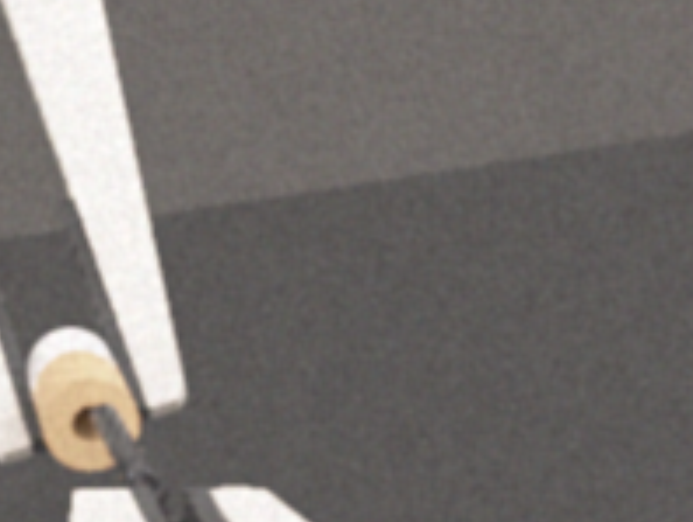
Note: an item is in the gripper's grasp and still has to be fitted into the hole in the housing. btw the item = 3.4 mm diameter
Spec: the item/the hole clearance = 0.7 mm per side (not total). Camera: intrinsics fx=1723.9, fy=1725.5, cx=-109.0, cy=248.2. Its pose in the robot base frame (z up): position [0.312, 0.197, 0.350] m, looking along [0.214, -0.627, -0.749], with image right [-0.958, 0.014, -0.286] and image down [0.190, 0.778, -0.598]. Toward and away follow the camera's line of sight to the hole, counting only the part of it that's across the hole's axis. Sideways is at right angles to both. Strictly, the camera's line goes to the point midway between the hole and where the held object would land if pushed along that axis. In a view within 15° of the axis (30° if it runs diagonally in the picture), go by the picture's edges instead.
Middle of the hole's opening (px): [91, 424]
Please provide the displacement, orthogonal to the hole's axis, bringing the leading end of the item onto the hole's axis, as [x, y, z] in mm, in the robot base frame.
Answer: [1.3, 2.3, -2.5]
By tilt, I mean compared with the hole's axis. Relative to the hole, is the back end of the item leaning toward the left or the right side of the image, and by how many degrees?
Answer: Toward the right side, 2 degrees
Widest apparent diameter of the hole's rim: 39 px
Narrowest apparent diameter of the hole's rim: 37 px
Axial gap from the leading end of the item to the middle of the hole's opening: 8 mm
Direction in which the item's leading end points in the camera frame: [-0.04, -0.19, 0.98]
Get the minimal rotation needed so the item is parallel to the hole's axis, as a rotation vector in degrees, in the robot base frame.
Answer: [0, 1, -2]
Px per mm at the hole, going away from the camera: 7.8
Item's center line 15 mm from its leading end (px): [126, 454]
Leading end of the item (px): [104, 415]
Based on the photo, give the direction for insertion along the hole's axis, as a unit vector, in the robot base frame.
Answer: [0.17, -0.76, -0.62]
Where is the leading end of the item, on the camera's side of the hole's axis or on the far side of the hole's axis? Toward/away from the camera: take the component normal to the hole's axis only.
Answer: Camera's side
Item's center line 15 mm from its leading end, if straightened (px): [120, 454]
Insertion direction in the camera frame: [0.00, -0.19, 0.98]
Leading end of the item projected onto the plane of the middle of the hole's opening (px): [96, 396]
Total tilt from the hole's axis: 2°
